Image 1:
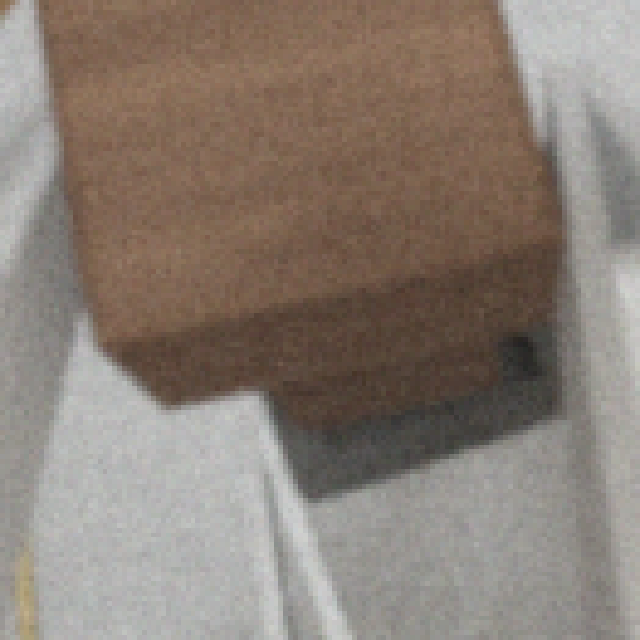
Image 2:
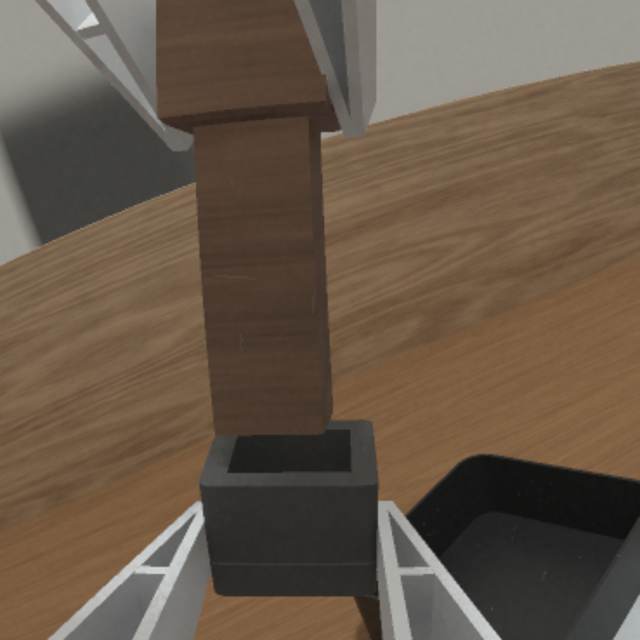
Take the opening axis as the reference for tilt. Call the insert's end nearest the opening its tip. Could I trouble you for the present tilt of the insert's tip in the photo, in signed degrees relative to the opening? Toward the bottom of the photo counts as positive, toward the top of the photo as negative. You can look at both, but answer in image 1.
+8°
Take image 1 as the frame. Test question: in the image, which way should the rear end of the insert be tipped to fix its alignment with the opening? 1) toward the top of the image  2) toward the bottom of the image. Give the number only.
2
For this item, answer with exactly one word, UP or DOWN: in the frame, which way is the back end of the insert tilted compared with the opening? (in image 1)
UP
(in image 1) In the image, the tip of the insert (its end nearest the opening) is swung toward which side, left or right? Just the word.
right
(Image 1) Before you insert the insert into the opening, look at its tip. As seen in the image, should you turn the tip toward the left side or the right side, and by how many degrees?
The left side, 6 degrees
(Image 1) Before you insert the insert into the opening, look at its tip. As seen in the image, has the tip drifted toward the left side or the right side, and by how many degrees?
The right side, 6 degrees
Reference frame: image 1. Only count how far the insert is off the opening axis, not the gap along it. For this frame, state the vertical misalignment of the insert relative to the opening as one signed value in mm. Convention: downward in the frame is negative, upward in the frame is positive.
-1 mm
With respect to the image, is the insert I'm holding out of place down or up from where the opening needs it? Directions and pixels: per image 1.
down
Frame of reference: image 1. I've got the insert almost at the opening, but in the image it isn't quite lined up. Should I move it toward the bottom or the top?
top
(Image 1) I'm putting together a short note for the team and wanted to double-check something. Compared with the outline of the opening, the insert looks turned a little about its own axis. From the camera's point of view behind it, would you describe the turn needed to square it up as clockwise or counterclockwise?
Counterclockwise
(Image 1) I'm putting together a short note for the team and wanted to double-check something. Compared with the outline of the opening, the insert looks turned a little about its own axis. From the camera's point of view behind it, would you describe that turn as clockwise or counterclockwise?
Clockwise
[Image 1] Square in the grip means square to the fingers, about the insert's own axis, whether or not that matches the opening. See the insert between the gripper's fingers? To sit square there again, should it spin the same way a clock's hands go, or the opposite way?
It should spin the same way as a clock's hands, by 13°.
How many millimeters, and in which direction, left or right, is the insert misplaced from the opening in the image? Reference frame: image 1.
2 mm, left
